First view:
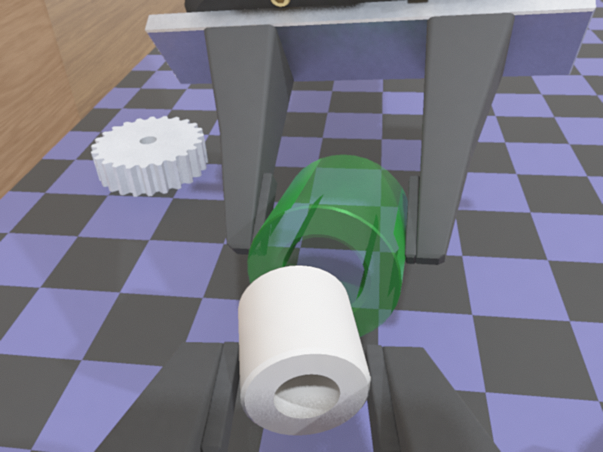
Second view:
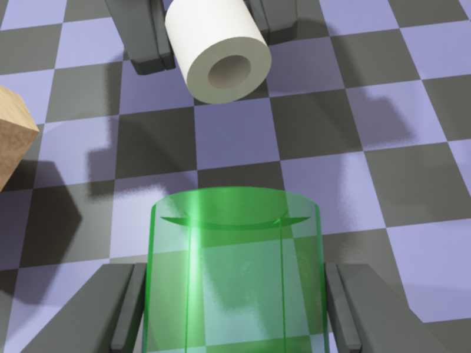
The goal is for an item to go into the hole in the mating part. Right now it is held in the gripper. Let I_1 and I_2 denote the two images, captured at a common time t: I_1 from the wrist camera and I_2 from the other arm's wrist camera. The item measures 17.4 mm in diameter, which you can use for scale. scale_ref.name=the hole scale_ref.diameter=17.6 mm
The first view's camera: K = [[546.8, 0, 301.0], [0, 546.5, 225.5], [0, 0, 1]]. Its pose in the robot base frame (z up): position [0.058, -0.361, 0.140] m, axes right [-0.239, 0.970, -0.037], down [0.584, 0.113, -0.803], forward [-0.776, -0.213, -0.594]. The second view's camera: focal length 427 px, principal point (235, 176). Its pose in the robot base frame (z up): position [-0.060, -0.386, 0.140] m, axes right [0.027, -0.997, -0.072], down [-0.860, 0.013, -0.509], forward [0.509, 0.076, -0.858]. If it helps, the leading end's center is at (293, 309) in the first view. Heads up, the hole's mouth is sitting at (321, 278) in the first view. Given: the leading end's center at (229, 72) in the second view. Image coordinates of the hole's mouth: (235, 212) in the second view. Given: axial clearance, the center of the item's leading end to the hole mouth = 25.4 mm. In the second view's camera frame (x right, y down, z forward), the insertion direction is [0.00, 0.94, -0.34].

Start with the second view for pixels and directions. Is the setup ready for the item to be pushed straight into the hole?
Not yet. Swing the item's rear end 19° right and 10° toward the camera, pivoting on its leading end. Shift the item 1.2 mm right and 9.5 mm away from the camera. Then push it straight in.
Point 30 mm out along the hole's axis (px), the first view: (284, 376)
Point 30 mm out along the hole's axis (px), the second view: (235, 79)
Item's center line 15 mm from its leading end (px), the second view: (207, 22)
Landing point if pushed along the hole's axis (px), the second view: (229, 198)
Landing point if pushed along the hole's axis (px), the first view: (324, 237)
